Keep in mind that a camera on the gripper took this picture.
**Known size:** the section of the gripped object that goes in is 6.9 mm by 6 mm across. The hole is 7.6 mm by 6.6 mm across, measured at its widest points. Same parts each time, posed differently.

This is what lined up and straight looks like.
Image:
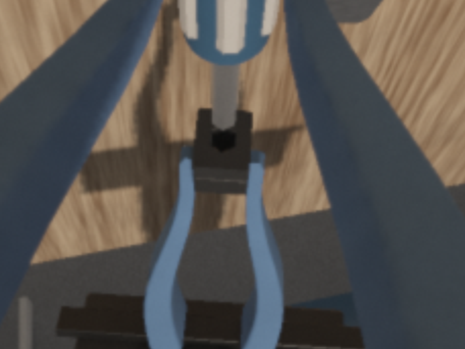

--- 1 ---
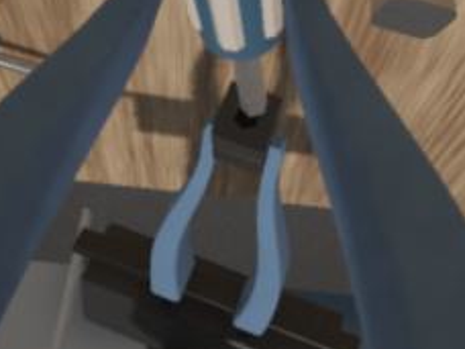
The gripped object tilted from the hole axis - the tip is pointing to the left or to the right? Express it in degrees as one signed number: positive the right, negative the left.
4.9
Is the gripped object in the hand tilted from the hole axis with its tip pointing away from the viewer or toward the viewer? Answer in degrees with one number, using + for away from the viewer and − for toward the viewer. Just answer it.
0.5
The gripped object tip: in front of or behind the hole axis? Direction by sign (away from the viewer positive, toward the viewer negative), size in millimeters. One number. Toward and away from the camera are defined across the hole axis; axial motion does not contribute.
-2
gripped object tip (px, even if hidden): (254, 105)
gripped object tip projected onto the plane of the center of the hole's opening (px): (252, 122)

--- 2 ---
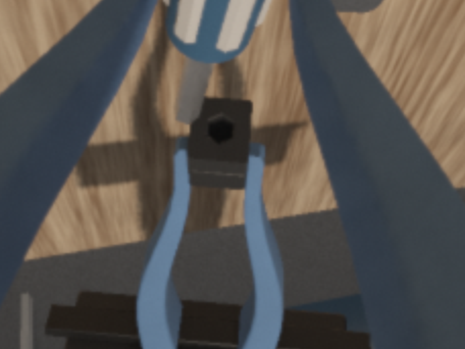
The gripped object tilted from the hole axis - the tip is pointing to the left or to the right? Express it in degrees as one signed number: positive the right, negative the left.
-7.4
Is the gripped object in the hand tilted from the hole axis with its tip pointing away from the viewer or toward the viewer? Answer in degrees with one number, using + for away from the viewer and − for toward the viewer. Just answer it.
1.3
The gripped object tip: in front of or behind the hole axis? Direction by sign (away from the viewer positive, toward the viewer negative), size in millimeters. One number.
4
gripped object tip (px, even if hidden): (185, 112)
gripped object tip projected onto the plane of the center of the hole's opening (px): (186, 114)

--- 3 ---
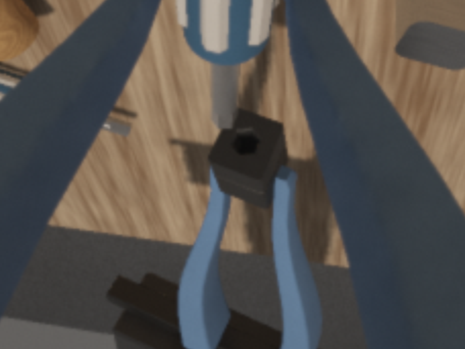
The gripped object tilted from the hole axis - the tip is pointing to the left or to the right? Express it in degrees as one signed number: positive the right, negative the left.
-7.3
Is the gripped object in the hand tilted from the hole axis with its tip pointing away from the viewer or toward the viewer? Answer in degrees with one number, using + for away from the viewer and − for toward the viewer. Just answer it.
5.5
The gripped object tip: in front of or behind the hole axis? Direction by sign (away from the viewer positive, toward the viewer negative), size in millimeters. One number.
4
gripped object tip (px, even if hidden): (223, 118)
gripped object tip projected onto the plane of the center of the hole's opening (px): (228, 134)

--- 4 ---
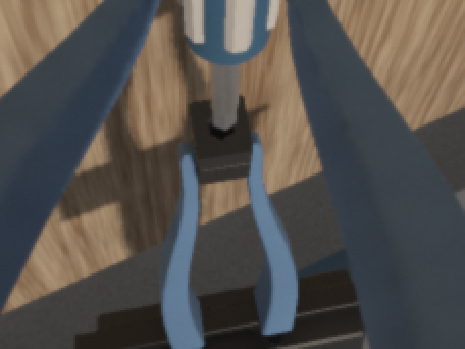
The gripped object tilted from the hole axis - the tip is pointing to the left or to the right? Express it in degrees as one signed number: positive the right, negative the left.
0.0
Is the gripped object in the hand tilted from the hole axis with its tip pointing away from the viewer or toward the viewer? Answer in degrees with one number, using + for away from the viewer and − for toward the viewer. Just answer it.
0.0
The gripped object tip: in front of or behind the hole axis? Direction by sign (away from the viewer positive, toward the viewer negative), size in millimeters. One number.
-4
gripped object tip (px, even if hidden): (223, 118)
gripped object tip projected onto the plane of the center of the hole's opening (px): (223, 139)

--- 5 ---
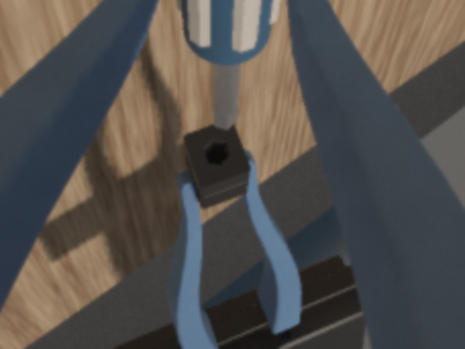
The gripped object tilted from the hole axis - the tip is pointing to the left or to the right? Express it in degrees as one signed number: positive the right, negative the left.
0.2
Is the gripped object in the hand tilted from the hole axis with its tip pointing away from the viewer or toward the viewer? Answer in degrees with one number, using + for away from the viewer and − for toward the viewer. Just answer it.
-0.2
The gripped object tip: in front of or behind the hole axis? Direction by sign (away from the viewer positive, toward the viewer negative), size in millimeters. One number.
-1
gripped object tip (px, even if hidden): (223, 118)
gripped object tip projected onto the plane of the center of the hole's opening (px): (222, 156)

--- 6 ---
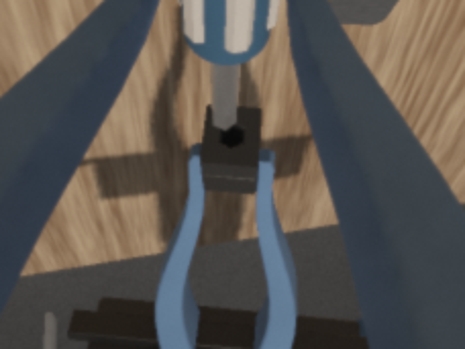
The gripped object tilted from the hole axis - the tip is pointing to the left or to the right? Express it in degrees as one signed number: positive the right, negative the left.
-1.6
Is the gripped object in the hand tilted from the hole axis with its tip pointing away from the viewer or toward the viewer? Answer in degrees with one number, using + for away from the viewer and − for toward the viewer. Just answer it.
1.5
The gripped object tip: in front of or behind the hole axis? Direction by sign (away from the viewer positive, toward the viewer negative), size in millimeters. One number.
0
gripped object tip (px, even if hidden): (223, 118)
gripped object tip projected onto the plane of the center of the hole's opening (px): (224, 135)

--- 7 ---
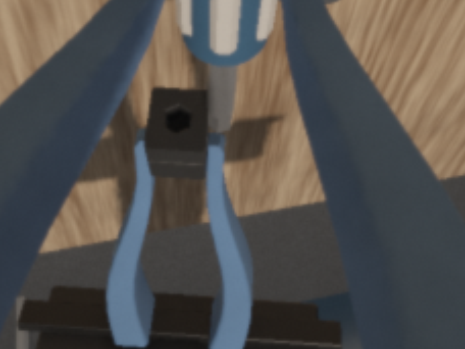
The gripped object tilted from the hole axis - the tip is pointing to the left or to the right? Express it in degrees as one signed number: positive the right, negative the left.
-0.8
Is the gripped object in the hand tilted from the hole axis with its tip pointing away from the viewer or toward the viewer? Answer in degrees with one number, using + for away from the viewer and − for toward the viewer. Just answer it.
-0.6
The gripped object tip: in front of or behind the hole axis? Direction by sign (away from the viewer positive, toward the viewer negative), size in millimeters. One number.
-2
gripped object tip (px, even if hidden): (220, 121)
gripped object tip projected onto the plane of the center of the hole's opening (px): (220, 124)
